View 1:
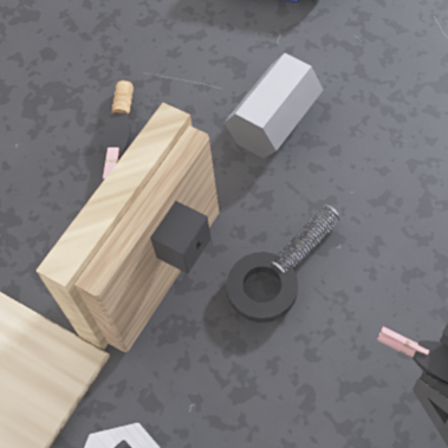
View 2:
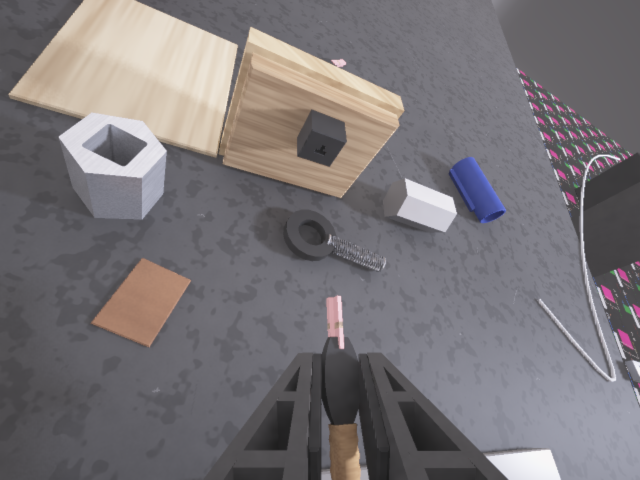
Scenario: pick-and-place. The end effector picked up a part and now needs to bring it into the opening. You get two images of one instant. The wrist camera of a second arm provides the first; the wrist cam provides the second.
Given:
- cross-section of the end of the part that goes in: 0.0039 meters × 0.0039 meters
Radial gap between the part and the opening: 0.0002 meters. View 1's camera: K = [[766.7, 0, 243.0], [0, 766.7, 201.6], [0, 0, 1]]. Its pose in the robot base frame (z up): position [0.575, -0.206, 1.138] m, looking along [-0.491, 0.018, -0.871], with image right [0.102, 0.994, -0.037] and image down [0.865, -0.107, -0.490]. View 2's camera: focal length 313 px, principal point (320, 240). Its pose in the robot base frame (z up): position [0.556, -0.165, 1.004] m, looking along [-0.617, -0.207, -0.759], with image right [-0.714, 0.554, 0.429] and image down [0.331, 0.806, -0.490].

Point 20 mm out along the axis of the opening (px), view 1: (255, 275)

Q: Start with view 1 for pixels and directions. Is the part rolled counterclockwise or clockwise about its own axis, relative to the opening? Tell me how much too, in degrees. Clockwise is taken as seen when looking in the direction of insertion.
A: Unclear from this view: probably between 16° clockwise and 14° counterclockwise. A closer look or another angle would help.
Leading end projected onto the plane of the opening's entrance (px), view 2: (325, 148)
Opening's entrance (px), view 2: (321, 150)
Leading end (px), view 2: (335, 297)
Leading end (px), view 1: (381, 332)

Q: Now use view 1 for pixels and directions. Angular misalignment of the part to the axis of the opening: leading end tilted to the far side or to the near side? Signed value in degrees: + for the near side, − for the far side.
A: 8

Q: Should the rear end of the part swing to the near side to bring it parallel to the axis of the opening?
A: Yes
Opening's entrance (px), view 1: (198, 245)
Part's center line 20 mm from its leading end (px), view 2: (340, 375)
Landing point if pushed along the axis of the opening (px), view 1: (200, 240)

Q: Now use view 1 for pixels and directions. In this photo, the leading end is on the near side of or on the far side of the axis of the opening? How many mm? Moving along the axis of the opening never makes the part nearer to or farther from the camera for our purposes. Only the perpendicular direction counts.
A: 1 mm to the near side
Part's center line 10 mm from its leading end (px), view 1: (414, 348)
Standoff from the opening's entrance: 60 mm
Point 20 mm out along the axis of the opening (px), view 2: (323, 190)

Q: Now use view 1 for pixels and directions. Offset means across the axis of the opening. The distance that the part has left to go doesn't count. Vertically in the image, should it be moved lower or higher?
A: Lower

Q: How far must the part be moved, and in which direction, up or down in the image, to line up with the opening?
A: 2 mm down
